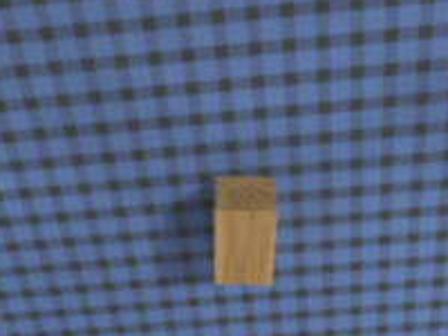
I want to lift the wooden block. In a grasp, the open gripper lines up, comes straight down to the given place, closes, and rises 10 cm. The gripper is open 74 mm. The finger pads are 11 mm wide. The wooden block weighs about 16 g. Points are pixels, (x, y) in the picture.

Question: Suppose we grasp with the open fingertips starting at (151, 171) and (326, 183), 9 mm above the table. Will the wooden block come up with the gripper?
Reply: No.
